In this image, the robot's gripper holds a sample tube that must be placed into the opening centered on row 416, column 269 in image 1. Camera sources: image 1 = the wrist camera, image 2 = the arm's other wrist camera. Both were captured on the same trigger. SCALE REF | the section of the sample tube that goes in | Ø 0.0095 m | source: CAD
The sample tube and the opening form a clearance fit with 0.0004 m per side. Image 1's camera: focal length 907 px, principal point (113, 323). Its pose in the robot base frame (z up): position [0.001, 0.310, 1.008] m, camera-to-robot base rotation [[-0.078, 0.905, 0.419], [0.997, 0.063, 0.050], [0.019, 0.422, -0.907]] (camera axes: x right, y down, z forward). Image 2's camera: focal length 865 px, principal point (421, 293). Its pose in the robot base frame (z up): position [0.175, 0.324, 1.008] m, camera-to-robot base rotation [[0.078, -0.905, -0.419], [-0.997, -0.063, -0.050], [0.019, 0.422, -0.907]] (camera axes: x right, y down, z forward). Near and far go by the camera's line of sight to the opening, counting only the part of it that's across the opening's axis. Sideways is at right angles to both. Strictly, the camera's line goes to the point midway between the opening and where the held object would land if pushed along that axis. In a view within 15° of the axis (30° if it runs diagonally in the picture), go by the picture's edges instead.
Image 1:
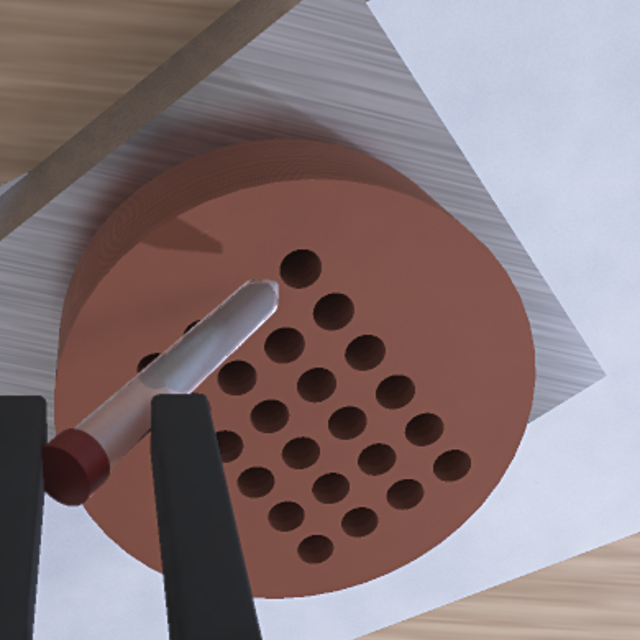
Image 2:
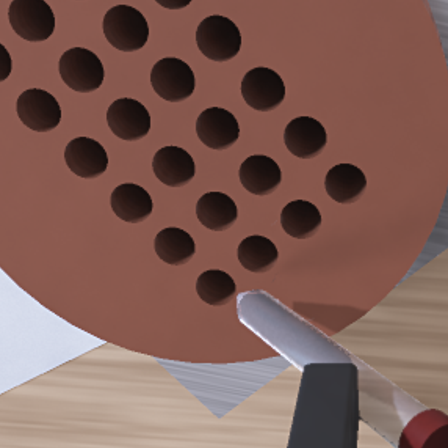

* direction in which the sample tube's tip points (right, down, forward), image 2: [-0.57, -0.31, 0.76]
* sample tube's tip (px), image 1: (273, 285)
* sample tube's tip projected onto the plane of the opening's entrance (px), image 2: (246, 284)
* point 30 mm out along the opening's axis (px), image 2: (189, 165)
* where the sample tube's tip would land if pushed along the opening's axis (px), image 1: (267, 272)

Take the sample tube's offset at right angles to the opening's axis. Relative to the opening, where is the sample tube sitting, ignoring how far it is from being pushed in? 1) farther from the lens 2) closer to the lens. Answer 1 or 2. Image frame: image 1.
2

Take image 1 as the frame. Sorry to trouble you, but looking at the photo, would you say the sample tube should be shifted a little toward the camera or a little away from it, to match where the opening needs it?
away

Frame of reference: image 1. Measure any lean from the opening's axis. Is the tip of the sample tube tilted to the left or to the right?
The tip is tilted to the right.

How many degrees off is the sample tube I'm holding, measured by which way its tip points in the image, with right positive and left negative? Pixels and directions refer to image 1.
32°
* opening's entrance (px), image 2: (217, 128)
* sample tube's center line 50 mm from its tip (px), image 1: (170, 378)
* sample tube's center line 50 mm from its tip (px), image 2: (340, 373)
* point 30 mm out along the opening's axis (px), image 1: (292, 483)
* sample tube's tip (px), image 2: (241, 297)
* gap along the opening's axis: 8 mm

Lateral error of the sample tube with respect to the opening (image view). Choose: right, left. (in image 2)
Right

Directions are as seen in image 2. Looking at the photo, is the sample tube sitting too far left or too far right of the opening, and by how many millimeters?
Too far right, 24 mm
